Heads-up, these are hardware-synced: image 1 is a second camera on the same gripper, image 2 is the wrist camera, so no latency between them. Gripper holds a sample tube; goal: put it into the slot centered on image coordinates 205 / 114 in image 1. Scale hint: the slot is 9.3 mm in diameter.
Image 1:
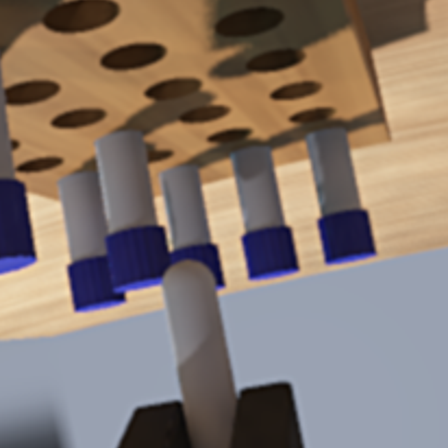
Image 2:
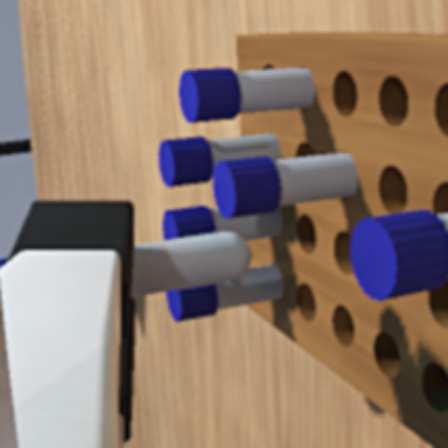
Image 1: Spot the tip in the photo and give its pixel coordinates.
(183, 261)

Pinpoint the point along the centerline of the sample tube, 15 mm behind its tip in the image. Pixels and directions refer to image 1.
(201, 353)

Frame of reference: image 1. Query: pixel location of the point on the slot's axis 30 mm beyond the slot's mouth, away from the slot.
(236, 282)

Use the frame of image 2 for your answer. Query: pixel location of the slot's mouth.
(345, 253)

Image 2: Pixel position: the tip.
(248, 252)

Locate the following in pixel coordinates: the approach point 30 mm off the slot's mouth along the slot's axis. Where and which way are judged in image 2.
(211, 275)

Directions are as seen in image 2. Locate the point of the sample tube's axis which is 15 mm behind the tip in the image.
(170, 265)

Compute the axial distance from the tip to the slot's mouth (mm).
25.6 mm

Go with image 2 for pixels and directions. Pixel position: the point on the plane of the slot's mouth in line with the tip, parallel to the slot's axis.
(366, 233)

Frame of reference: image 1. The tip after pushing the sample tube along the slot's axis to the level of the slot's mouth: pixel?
(156, 112)

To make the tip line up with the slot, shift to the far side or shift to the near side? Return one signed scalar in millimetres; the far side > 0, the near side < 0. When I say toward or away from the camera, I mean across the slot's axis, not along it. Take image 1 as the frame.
5.9

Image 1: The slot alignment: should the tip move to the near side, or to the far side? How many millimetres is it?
Far side, 5.9 mm

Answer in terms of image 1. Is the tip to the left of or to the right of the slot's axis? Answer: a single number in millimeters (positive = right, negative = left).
-7.9

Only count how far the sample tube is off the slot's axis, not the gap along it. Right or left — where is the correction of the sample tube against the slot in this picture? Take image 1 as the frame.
Right

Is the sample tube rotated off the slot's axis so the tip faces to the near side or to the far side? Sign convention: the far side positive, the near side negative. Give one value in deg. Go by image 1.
0

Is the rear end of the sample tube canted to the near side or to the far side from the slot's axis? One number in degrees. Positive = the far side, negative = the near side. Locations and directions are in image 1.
0

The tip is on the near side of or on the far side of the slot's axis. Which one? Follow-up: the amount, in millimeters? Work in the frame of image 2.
Near side, 9.4 mm

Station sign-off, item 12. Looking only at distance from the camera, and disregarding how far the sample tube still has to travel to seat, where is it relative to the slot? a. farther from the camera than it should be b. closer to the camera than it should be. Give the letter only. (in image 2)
b
